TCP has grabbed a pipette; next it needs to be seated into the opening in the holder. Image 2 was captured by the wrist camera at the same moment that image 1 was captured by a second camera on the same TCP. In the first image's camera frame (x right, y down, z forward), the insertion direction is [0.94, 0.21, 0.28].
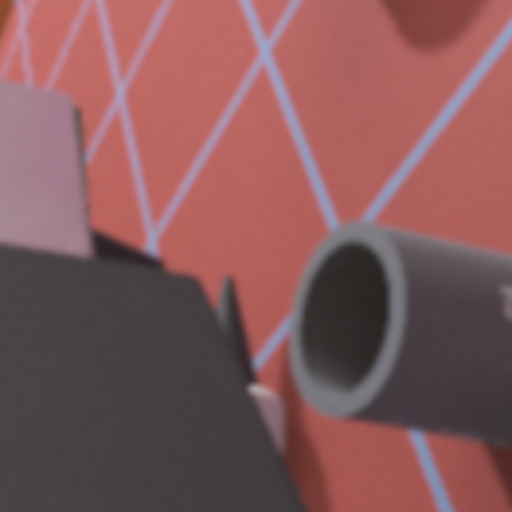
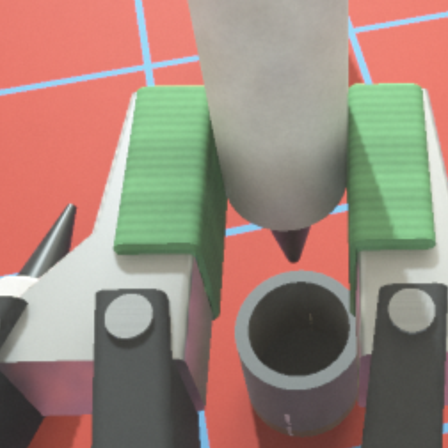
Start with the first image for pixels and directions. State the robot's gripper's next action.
It's lined up and straight, so slide it straight in.
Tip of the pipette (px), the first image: (162, 269)
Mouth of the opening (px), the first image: (342, 317)
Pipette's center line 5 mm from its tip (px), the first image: (118, 259)
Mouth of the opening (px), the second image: (299, 327)
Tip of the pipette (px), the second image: (293, 257)
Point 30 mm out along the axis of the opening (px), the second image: (290, 236)
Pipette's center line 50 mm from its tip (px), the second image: (270, 15)
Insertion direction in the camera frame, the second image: [-0.02, 0.60, 0.80]
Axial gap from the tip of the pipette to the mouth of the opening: 21.4 mm
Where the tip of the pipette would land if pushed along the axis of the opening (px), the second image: (299, 319)
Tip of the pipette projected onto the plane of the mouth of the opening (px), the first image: (340, 305)
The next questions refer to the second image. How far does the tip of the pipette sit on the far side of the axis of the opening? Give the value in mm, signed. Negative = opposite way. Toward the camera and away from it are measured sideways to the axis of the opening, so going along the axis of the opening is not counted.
1.5
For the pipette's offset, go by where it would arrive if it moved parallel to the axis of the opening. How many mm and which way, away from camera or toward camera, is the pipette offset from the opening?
1.5 mm away from the camera.
